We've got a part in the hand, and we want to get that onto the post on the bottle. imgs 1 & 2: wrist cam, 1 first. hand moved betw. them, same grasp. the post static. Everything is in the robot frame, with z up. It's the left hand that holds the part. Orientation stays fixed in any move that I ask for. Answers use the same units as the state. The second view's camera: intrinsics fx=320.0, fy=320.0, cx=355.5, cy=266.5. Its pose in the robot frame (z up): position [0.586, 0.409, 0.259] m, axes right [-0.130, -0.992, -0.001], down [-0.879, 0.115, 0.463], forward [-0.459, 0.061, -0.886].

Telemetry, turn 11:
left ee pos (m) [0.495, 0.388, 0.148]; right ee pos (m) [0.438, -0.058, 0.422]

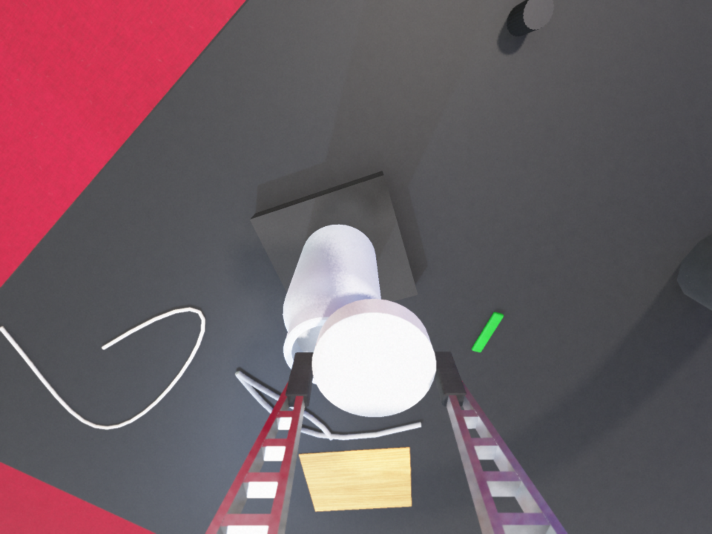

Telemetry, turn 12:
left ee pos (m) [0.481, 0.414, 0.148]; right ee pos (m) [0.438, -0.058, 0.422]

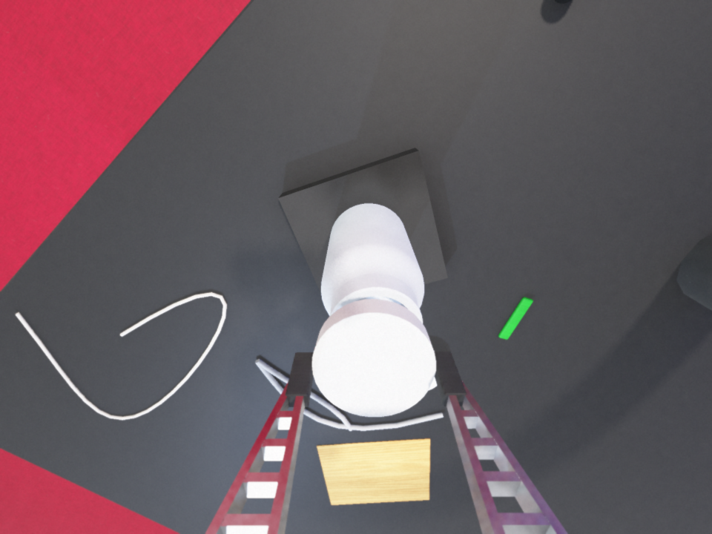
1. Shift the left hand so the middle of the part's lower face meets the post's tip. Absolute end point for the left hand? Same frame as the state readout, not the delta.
[0.482, 0.412, 0.134]
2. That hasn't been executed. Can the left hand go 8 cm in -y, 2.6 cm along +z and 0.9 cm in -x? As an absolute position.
[0.472, 0.334, 0.174]
